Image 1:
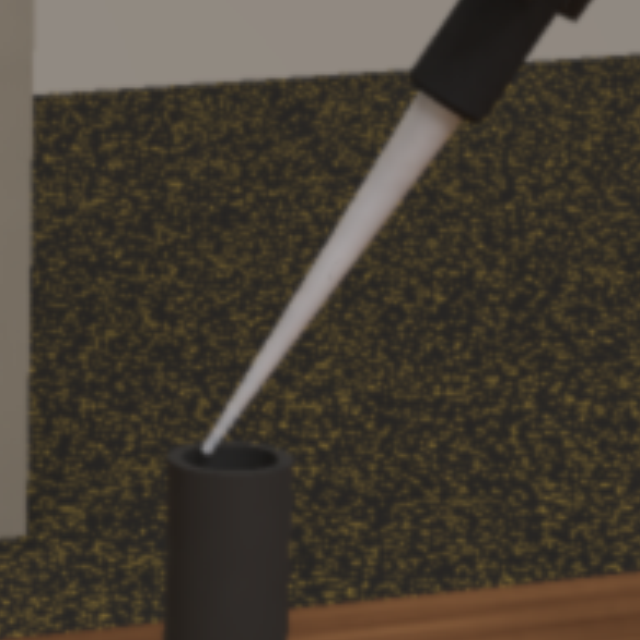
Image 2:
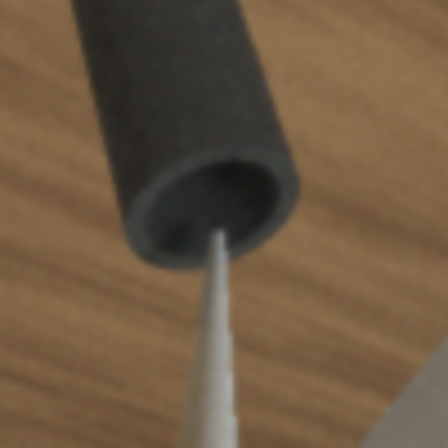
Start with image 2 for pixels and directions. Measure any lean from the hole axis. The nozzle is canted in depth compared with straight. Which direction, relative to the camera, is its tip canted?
Away from the camera
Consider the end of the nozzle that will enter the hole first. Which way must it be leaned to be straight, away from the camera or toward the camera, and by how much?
Toward the camera, 31°
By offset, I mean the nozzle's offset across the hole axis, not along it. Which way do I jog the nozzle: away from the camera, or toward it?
toward
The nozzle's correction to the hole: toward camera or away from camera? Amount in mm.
Toward camera, 3 mm.
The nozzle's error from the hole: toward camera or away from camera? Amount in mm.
Away from camera, 3 mm.
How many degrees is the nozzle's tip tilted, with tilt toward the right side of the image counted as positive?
9°
